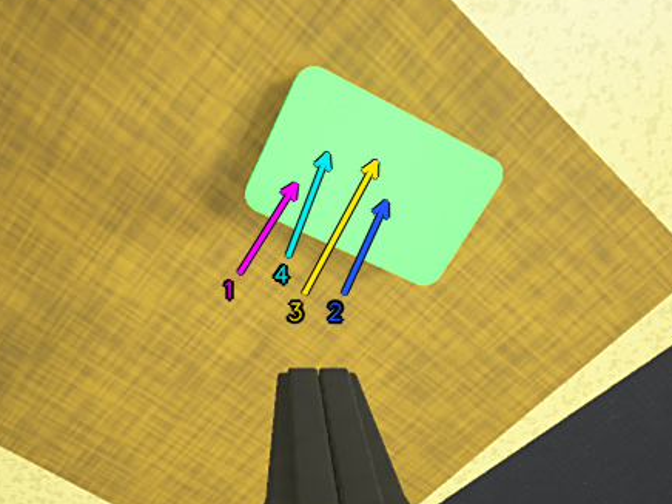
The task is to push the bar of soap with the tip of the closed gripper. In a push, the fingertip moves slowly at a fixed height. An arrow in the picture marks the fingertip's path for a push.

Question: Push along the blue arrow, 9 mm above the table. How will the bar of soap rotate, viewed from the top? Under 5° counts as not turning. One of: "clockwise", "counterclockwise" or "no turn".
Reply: counterclockwise

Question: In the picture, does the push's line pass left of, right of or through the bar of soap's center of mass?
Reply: Right of it

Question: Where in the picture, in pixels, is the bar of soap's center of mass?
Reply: (367, 179)

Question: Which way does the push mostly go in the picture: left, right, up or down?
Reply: up
